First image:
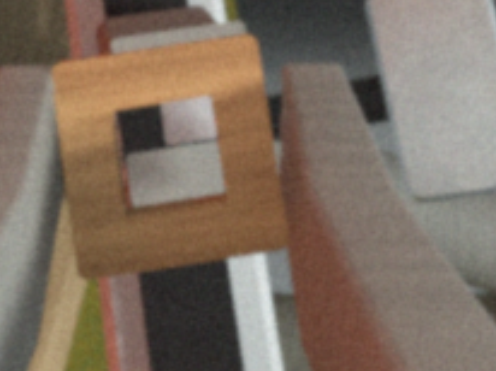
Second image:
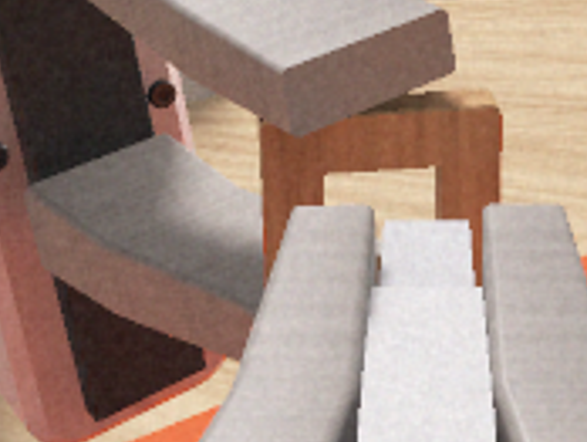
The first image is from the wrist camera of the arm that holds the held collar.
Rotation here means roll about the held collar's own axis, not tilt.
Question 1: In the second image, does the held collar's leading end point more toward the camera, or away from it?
toward
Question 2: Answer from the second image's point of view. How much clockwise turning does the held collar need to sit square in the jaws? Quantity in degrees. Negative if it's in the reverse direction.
-8.2
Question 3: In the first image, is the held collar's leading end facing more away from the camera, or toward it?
away
